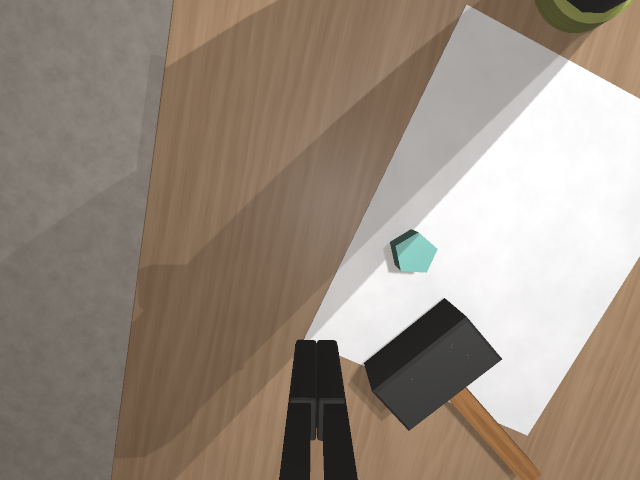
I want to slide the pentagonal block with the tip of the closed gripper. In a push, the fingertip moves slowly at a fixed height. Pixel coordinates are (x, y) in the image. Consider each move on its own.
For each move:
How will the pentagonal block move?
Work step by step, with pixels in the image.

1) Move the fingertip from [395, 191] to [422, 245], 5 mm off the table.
Center of mass: [412, 251]
Looking along the push, its line passes 14 mm left of the center of mass.
Pushing on the left turns it clockwise.
Answer: It slides, and turns clockwise by about 45° (seen from above).

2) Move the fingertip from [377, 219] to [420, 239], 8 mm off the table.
Center of mass: [412, 251]
Looking along the push, its line passes 15 mm left of the center of mass.
Pushing on the left turns it clockwise.
Answer: It slides, and turns clockwise by about 35° (seen from above).
